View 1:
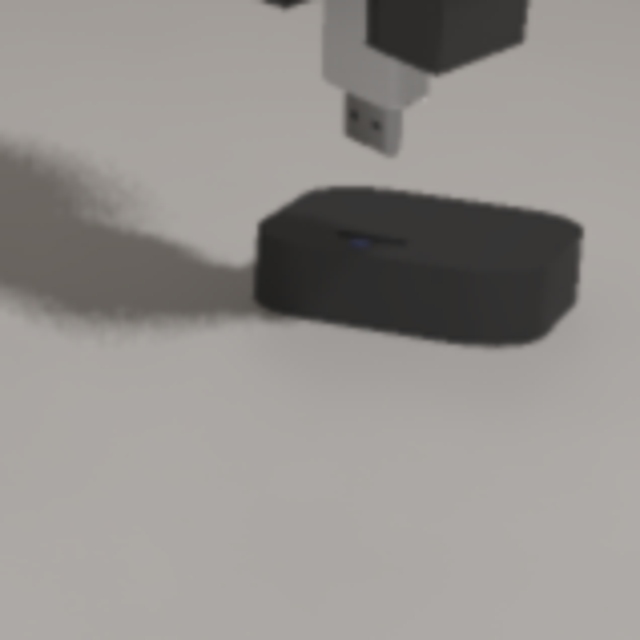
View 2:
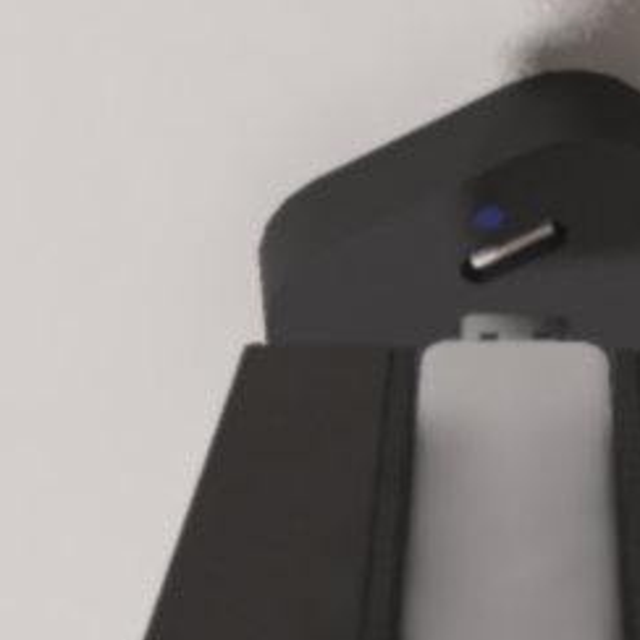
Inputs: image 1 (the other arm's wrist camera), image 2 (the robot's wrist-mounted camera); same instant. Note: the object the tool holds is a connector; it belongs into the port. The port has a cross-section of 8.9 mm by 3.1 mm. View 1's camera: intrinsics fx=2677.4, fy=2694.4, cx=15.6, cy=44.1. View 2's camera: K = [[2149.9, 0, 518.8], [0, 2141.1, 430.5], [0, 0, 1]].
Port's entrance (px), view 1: (371, 238)
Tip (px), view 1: (371, 143)
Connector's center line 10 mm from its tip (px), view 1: (375, 64)
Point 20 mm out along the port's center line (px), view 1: (383, 70)
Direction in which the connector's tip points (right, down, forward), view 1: [0.01, 0.91, 0.40]
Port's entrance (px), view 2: (514, 252)
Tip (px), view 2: (515, 328)
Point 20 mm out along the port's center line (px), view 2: (554, 435)
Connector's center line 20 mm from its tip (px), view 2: (513, 486)
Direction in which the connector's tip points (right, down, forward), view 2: [0.00, -0.54, 0.84]
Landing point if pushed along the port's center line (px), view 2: (492, 224)
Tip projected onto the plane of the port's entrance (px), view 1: (364, 244)
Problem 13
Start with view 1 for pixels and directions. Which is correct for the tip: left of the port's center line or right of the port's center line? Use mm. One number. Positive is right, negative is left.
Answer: -0.8
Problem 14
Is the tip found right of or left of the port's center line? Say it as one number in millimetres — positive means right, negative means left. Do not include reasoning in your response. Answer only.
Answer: -0.8
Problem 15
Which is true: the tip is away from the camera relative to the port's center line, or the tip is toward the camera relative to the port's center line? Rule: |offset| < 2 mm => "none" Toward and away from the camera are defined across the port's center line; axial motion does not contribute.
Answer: Toward
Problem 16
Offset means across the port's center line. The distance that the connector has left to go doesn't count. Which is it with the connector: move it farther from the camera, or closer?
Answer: Move it farther from the camera, 3.3 mm.
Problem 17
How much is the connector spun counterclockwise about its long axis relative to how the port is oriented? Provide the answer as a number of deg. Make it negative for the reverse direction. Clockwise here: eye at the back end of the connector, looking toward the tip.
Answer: -28
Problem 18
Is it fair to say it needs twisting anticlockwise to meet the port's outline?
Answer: Yes
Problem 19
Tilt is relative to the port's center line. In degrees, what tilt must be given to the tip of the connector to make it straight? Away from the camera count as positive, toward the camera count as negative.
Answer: -14°
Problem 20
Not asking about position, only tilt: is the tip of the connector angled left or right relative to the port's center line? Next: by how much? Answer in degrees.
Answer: 2° right
